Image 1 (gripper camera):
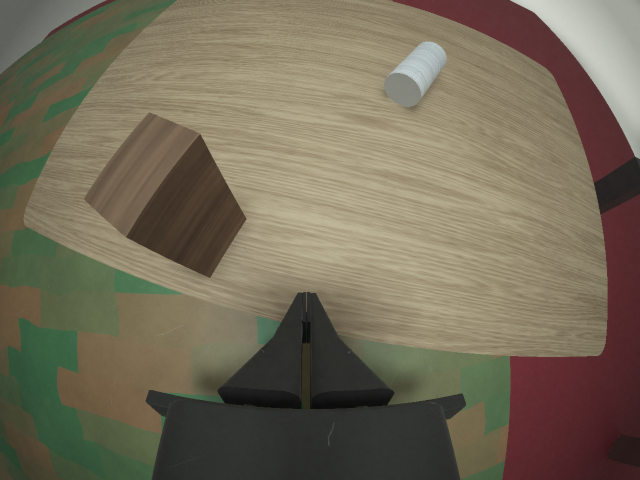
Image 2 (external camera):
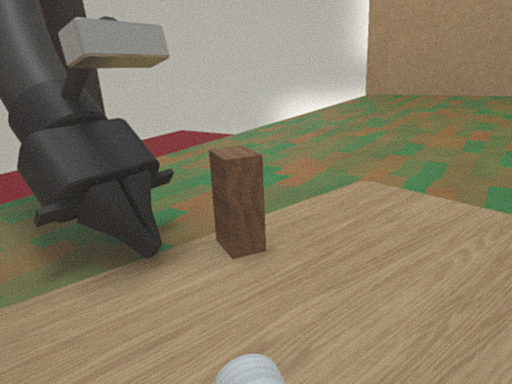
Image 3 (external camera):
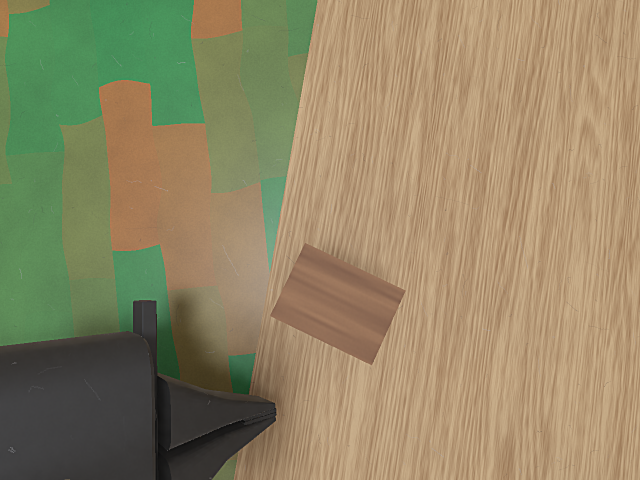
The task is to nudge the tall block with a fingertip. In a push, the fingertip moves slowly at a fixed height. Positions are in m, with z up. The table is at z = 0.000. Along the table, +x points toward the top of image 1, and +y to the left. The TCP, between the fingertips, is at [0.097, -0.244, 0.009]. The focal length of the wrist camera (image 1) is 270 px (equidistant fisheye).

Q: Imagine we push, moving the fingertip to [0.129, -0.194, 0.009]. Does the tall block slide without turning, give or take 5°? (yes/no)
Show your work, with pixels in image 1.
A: The push goes from [306, 303] to [215, 241].
In image 1, it goes mostly left.
The center of mass is at [180, 210]. Projected to the push's height, it's at [203, 231].
The push's line passes through the center of mass.
Pushing left, through the center of mass, slides it with almost no turn.
Answer: yes
